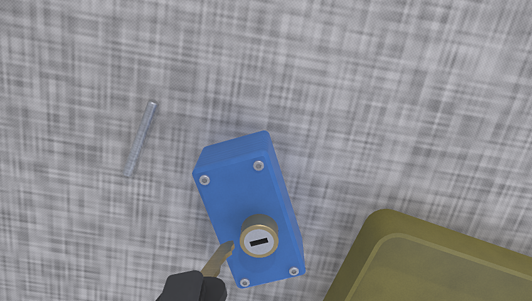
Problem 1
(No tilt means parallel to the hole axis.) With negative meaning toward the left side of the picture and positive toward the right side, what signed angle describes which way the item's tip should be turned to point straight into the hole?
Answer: -16.2°
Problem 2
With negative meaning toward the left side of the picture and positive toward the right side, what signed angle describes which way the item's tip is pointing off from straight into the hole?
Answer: +16.2°
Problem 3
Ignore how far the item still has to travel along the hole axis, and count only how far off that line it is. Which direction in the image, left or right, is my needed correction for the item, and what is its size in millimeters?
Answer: Right, 12 mm
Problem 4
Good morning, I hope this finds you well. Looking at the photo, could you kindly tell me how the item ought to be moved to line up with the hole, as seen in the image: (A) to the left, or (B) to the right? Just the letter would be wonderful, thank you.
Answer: B
